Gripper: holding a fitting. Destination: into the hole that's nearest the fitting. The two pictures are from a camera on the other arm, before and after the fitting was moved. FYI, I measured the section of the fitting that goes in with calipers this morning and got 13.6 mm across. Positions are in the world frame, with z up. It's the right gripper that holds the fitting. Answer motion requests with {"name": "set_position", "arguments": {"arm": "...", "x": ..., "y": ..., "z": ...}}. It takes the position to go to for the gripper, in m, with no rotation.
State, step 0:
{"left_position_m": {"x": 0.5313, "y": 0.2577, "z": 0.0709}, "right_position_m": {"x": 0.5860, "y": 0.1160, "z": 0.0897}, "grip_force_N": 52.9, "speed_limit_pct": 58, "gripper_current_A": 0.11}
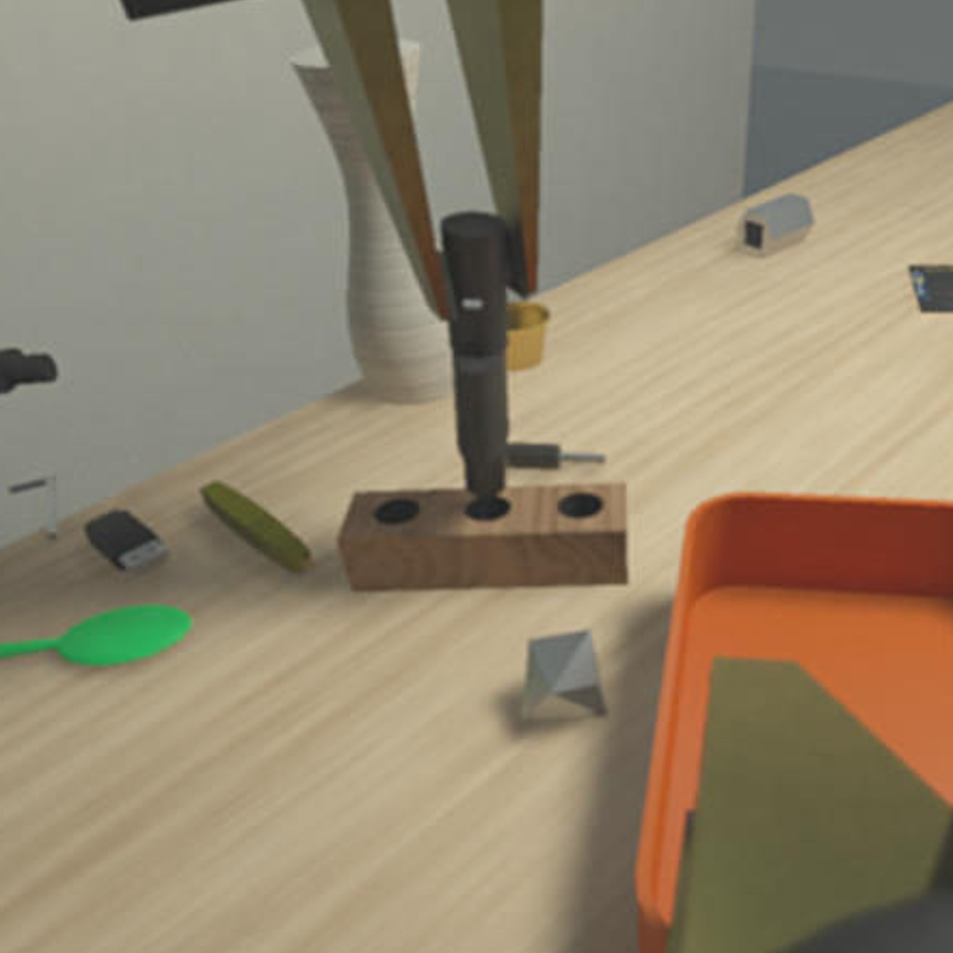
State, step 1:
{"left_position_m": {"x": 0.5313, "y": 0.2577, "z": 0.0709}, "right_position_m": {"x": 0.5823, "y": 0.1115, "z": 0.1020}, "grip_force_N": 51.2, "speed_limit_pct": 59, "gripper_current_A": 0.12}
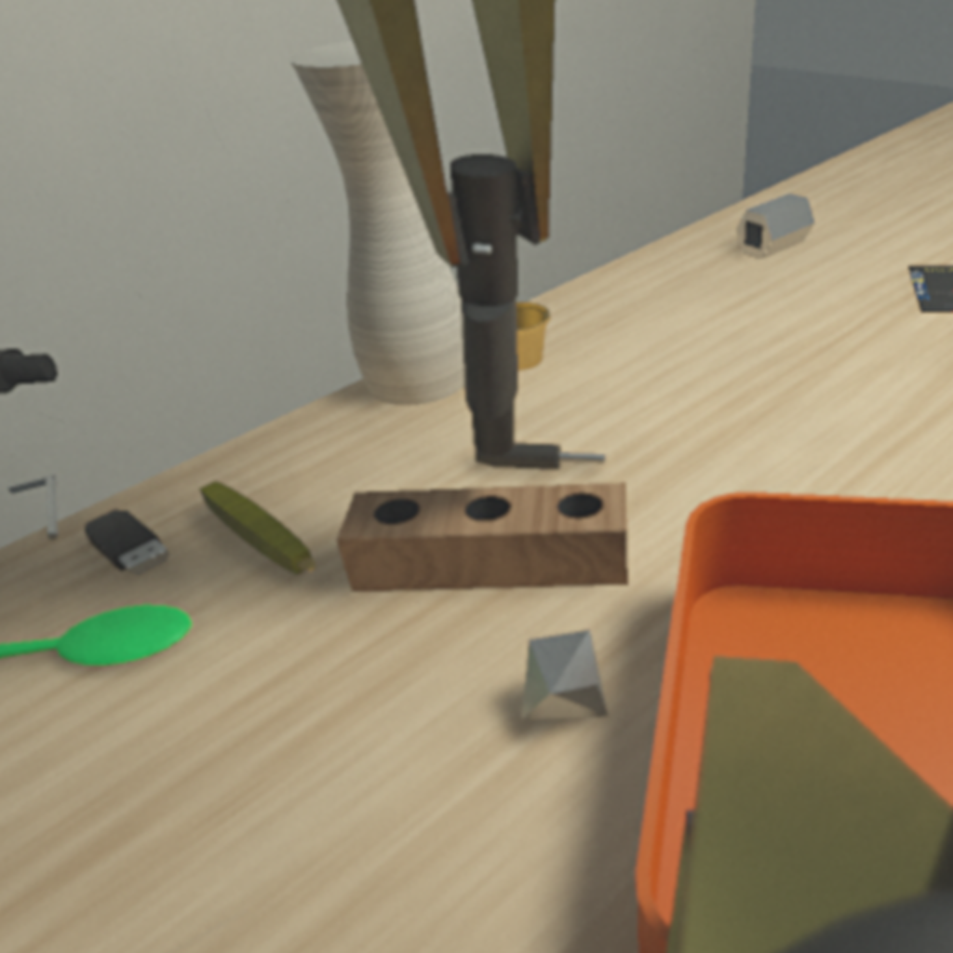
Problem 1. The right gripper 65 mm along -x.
{"name": "set_position", "arguments": {"arm": "right", "x": 0.5173, "y": 0.1115, "z": 0.1020}}
